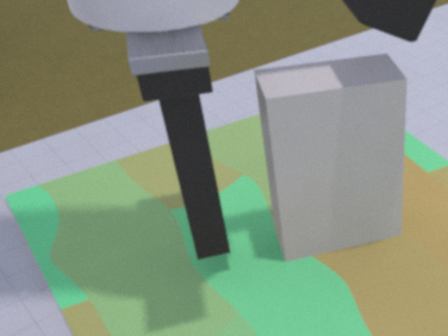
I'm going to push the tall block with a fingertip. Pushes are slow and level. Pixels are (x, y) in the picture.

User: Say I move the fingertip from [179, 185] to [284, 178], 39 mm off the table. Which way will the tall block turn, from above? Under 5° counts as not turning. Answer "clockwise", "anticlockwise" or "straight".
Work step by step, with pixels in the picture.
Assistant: In the picture, it goes mostly right.
The center of mass is at [334, 160]. Projected to the push's height, it's at [335, 174].
The push's line passes through the center of mass.
Pushing right, through the center of mass, slides it with almost no turn.
Answer: straight
